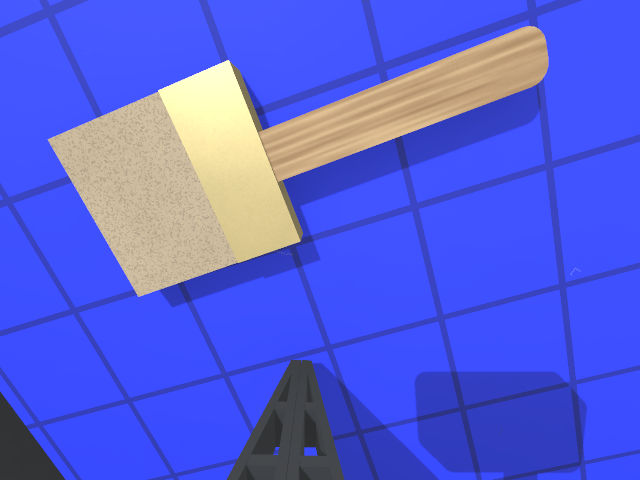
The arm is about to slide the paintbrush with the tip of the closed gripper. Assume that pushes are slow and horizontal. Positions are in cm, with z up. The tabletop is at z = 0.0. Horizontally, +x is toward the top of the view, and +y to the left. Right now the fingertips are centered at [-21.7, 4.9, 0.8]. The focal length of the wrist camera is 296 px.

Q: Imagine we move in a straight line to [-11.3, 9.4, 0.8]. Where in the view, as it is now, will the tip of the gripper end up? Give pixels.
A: [171, 130]

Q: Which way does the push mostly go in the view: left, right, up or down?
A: up

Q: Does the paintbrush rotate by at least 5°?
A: Yes

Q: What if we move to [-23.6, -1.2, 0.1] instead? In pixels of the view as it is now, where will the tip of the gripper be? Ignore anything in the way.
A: [427, 397]

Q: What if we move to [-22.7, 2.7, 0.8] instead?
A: [349, 393]
